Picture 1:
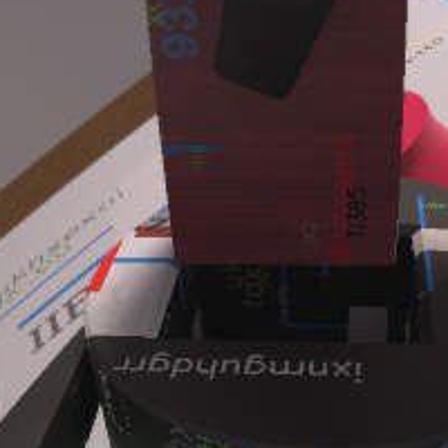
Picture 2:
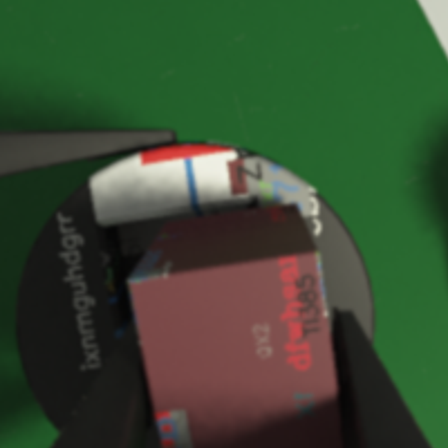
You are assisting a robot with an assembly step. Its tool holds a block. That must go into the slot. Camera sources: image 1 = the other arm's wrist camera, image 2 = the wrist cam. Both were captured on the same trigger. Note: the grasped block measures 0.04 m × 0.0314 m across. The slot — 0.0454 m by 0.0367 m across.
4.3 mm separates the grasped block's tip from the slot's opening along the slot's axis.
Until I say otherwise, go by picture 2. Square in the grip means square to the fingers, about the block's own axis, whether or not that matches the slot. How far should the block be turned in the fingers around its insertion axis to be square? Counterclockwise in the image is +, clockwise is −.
-10°

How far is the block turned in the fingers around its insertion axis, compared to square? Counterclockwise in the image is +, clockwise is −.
10°

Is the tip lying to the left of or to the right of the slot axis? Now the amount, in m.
0.0130 m right

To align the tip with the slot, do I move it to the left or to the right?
left

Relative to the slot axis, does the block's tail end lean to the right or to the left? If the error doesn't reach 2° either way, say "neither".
left

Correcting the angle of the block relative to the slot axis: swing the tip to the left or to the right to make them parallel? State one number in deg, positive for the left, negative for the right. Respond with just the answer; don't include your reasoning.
3

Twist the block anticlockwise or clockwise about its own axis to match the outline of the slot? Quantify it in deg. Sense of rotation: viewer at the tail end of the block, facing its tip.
1° clockwise

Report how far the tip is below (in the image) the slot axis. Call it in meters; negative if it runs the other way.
-0.0036

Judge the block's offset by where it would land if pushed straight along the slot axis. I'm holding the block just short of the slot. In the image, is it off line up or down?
up
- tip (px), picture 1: [289, 219]
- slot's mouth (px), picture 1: [294, 275]
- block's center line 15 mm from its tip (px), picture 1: [287, 151]
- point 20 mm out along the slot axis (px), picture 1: [291, 178]
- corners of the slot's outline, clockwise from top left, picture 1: [190, 225], [412, 228], [423, 337], [154, 332]
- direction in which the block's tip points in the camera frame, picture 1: [0.00, 0.78, 0.62]
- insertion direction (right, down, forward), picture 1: [0.00, 0.81, 0.58]
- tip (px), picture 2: [244, 292]
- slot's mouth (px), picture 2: [191, 304]
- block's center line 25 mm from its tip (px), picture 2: [243, 319]
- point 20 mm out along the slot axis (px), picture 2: [189, 324]
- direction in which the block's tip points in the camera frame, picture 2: [-0.02, -0.26, 0.97]
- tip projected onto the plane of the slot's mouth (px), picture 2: [243, 289]
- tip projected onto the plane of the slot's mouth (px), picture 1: [290, 238]

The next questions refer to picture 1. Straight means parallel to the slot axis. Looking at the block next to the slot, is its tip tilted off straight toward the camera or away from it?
Its tip is tilted off away from the camera.
